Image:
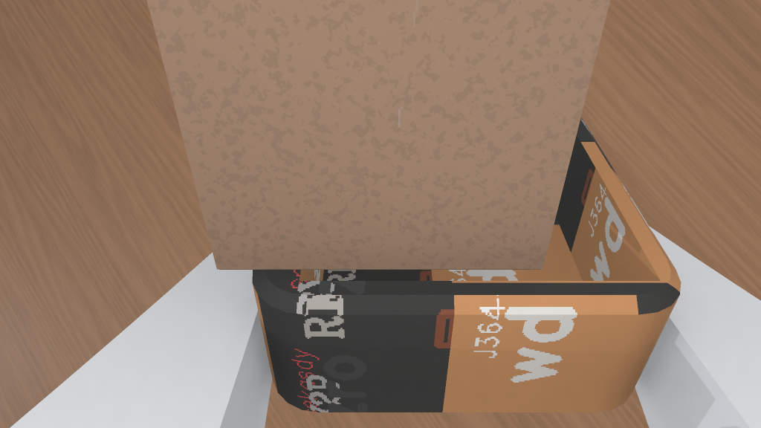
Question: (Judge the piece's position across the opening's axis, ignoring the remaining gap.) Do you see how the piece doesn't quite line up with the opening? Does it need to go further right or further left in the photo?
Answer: It needs to go further right.
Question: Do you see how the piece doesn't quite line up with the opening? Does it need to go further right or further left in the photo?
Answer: It needs to go further right.
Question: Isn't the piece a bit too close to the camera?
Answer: Yes
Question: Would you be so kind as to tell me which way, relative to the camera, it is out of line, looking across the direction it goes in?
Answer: Toward the camera
